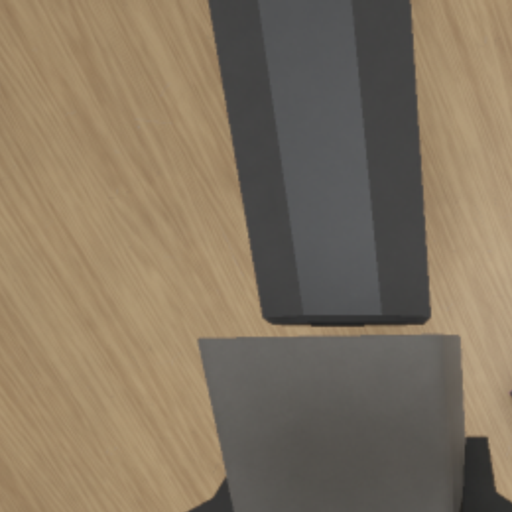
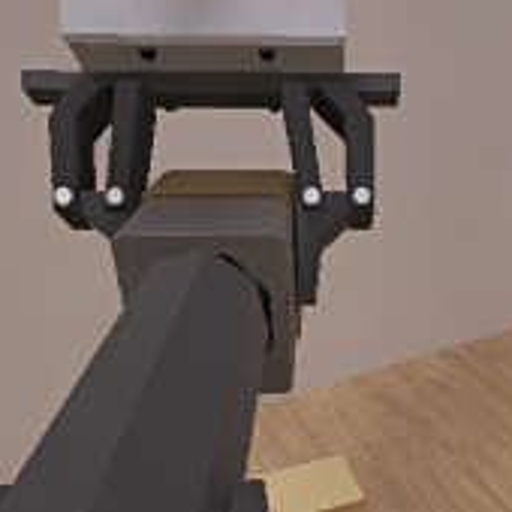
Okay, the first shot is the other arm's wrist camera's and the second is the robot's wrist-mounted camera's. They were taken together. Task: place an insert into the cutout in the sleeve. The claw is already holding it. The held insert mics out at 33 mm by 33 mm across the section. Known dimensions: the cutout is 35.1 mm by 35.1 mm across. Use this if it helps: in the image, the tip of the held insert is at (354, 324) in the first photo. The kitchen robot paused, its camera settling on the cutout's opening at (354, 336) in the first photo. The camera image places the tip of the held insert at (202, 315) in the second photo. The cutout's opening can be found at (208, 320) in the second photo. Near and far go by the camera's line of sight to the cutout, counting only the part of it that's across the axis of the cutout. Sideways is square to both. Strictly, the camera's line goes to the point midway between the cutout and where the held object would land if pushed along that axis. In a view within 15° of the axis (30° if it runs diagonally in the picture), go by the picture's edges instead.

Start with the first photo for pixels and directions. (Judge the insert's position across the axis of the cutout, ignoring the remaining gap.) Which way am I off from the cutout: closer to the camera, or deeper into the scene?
Closer to the camera.
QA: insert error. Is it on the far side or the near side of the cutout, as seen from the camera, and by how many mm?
Near side, 2 mm
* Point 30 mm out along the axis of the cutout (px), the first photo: (337, 184)
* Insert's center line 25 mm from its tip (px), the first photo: (339, 195)
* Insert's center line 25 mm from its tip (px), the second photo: (188, 353)
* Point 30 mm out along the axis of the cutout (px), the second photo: (192, 367)
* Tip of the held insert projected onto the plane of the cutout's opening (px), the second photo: (203, 312)
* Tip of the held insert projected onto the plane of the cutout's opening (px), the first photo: (355, 336)
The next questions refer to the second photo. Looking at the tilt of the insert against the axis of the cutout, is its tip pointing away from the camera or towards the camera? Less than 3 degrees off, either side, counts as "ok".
ok
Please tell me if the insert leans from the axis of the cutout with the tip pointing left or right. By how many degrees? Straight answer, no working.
0 degrees
